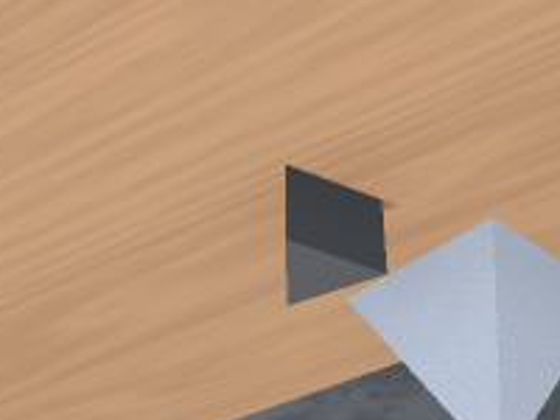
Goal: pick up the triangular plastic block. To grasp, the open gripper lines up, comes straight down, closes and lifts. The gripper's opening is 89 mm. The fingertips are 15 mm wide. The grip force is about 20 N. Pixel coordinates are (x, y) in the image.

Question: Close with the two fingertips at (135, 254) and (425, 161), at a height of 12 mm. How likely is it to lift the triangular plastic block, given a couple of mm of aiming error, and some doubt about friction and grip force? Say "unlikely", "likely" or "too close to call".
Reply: too close to call
